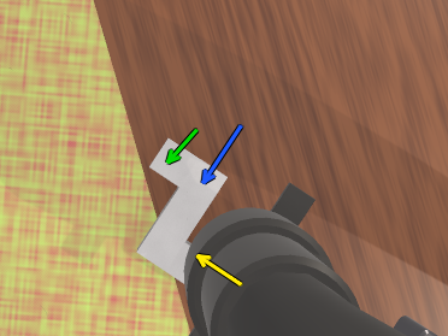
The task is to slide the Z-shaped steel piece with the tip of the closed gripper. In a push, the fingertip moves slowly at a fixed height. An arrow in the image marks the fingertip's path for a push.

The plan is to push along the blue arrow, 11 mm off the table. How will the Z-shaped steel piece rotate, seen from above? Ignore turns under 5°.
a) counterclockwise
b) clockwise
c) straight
c
